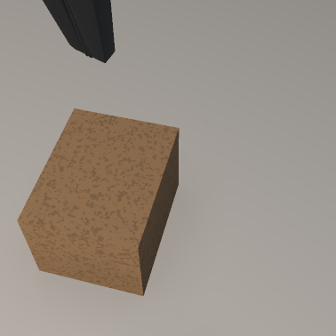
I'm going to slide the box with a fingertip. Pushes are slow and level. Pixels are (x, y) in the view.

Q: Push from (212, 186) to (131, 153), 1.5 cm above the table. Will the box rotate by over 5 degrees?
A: Yes.

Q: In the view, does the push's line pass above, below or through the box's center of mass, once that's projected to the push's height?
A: Above it

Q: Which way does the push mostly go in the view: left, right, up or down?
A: left
